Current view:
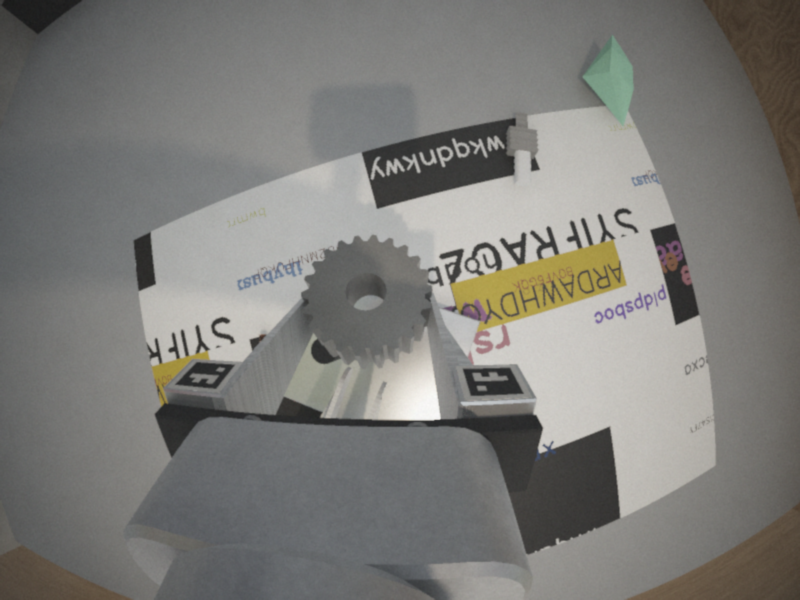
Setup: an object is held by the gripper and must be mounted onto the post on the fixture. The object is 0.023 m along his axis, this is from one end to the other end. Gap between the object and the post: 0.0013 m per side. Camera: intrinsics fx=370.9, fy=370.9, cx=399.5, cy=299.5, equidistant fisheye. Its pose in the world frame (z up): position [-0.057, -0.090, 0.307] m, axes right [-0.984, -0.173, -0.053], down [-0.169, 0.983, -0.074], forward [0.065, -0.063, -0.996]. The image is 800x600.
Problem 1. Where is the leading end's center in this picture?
(370, 311)
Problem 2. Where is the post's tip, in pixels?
(323, 350)
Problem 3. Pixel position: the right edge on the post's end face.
(337, 350)
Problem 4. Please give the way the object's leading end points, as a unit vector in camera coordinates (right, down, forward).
[0.00, 0.38, 0.92]
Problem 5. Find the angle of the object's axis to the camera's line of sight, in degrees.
21.2°
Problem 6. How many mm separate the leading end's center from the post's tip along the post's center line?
13.3 mm
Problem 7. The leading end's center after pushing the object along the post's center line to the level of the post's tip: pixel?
(374, 312)
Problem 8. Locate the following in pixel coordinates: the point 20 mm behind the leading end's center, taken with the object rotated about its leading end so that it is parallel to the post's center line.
(363, 309)
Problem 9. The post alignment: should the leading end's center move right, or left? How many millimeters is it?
left, 25.1 mm
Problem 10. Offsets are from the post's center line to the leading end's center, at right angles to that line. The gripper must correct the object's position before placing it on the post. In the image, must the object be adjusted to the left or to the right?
To the left
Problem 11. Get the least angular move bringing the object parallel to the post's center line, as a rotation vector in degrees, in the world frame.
[-18, 0, 0]
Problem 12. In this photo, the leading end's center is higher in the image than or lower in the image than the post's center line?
higher
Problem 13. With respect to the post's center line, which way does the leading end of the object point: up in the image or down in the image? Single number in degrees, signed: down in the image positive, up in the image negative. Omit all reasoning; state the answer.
18.3
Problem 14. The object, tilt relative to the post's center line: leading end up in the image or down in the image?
down
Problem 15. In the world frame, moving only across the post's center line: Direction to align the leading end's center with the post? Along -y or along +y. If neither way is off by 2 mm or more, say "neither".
+y
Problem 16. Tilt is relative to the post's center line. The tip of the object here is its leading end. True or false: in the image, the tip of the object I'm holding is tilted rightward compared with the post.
False
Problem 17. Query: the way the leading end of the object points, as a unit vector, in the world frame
[-0.01, 0.32, -0.95]
